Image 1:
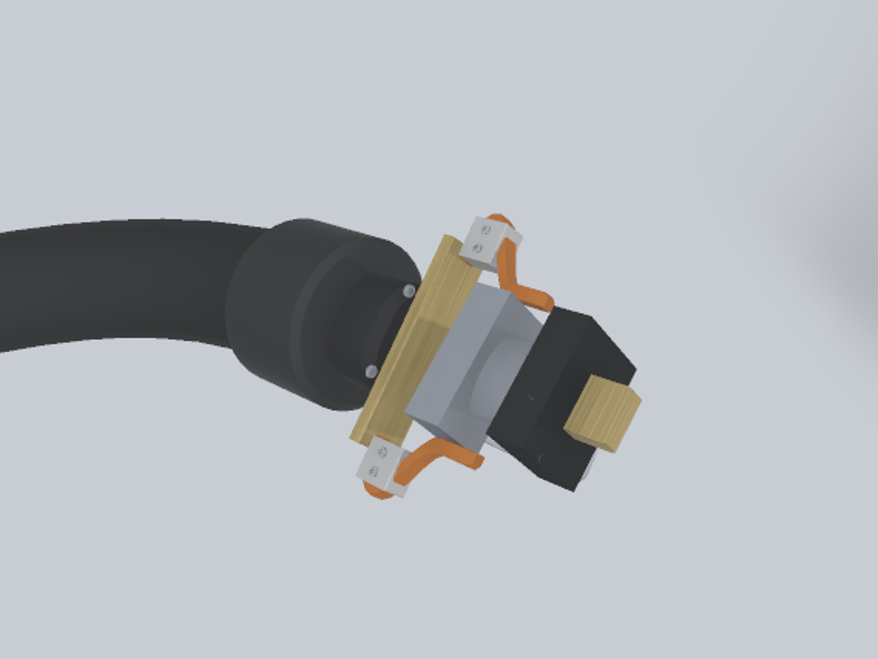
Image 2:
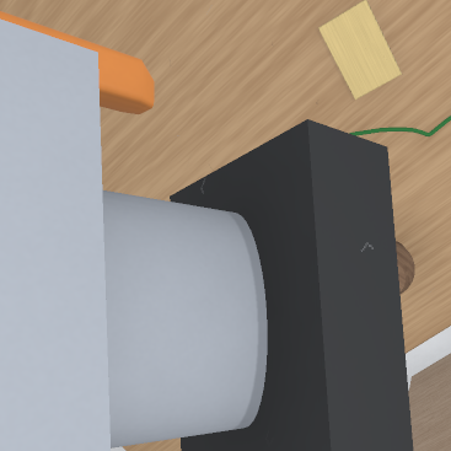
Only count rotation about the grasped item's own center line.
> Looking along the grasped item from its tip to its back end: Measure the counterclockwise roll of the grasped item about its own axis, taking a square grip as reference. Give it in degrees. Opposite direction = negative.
-7
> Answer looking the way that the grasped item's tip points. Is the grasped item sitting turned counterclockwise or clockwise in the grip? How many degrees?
Counterclockwise, 7°
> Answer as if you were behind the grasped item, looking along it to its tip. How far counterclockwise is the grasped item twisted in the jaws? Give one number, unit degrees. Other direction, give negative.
7
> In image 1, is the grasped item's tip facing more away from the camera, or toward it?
Toward
